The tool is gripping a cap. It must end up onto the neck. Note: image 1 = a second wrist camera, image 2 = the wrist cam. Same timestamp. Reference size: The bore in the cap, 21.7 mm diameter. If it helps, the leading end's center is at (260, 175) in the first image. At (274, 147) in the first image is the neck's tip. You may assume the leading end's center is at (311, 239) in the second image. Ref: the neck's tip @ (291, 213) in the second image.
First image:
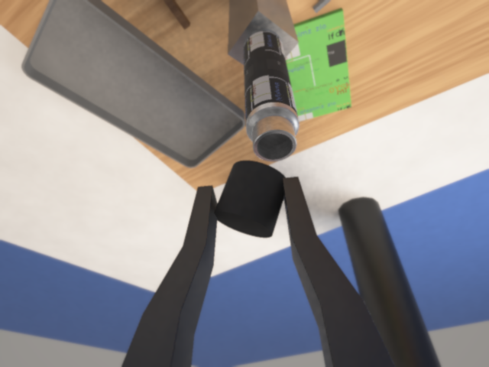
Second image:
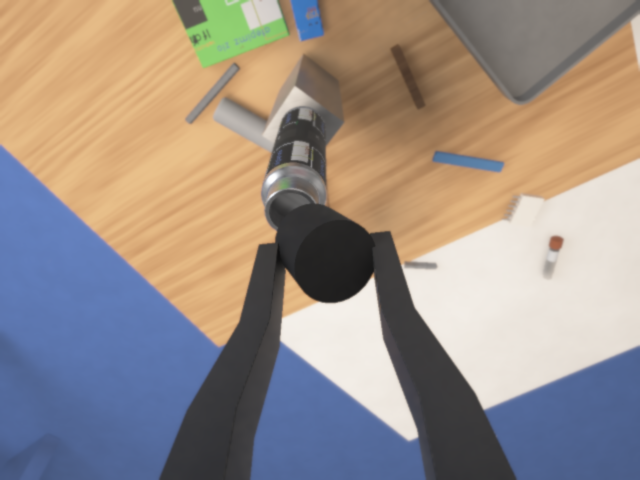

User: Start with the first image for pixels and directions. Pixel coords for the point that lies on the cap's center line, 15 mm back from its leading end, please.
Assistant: (249, 206)
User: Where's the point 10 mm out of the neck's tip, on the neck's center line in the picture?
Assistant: (276, 162)
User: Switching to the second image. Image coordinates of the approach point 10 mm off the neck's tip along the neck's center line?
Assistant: (289, 226)
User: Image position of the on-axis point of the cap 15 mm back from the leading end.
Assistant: (326, 253)
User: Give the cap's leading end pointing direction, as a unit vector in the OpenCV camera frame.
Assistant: [-0.32, -0.26, 0.91]
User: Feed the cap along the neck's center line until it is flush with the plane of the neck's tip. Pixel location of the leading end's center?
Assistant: (312, 213)
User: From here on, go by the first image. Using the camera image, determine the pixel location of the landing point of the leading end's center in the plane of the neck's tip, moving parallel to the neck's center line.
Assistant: (258, 147)
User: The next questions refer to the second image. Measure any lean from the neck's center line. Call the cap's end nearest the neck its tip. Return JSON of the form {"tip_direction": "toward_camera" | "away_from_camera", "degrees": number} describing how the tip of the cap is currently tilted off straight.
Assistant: {"tip_direction": "away_from_camera", "degrees": 19}
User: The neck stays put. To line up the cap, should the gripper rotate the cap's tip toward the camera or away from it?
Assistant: Rotate the tip 19° toward the camera.
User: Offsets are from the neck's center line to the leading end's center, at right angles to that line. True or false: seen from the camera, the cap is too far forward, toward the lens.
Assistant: True
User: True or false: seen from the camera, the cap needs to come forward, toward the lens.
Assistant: False
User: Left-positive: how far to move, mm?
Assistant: 8.0 mm
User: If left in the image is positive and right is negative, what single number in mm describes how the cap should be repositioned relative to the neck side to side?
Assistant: +8.0 mm
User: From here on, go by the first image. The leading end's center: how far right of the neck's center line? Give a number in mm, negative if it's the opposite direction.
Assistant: -8.0
